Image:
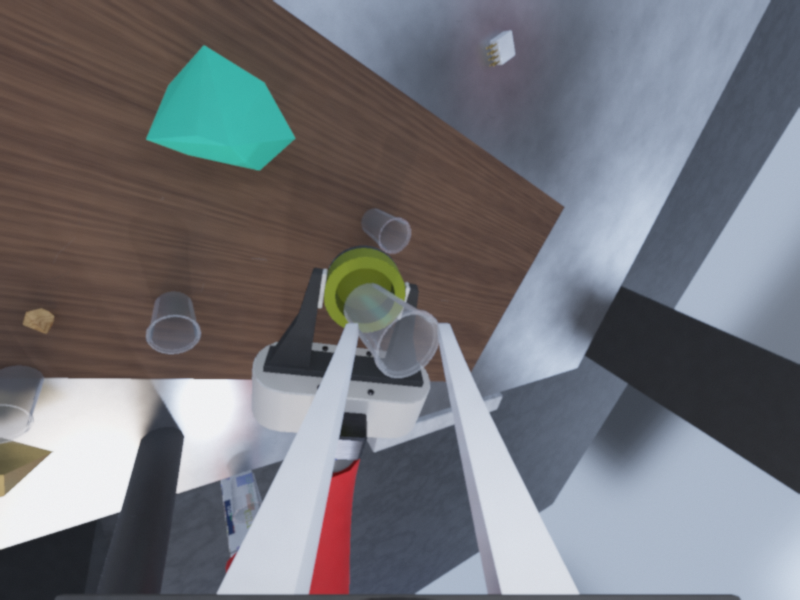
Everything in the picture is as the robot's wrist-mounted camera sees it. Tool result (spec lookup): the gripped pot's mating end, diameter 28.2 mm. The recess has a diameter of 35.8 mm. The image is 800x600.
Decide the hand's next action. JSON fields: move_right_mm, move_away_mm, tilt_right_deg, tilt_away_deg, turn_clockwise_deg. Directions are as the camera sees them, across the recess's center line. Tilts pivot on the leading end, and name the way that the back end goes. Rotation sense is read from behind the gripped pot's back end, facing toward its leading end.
{"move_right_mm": 0.0, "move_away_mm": -3.5, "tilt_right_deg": -21, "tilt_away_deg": -4, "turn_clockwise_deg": 0}
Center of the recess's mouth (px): (365, 296)
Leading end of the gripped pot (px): (366, 306)
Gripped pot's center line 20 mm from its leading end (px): (382, 320)
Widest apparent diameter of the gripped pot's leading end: 48 px
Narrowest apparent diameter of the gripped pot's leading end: 39 px
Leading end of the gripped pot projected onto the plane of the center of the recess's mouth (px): (366, 302)
